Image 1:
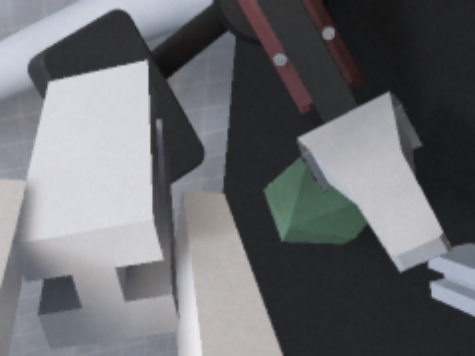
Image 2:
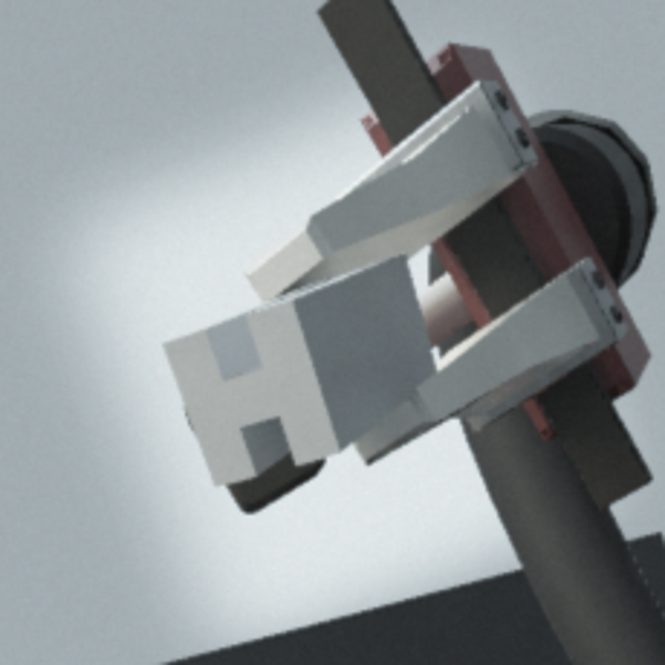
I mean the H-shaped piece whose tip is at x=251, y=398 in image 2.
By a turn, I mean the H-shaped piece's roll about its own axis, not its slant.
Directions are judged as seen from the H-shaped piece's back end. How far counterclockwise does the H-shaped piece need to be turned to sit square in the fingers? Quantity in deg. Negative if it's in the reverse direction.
-16.8
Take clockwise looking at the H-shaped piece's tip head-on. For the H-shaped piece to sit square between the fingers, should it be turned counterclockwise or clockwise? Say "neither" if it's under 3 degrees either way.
Counterclockwise
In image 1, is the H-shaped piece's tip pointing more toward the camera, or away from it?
Away
